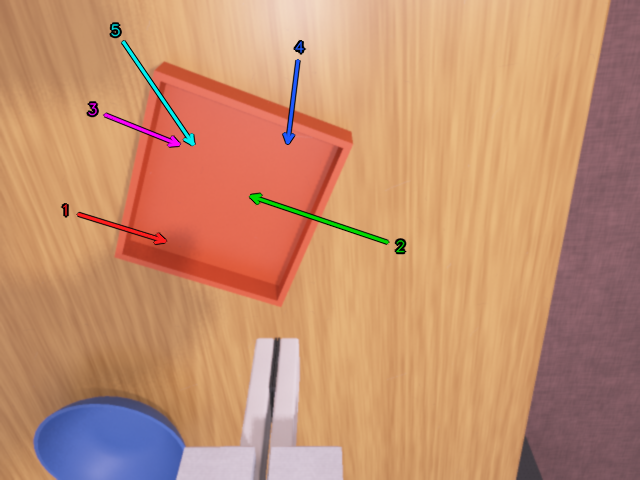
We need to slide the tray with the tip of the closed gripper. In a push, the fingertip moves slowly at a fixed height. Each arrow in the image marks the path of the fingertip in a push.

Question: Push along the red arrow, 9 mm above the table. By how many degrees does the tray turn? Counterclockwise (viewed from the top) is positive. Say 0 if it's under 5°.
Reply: 16

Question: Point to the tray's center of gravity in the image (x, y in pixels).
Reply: [229, 193]
